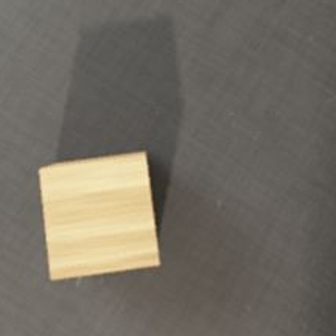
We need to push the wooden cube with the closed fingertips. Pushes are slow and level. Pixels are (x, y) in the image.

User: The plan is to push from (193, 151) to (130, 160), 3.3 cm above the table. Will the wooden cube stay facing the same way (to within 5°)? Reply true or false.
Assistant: false

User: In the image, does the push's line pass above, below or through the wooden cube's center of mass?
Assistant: Above it

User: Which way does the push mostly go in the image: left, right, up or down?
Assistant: left
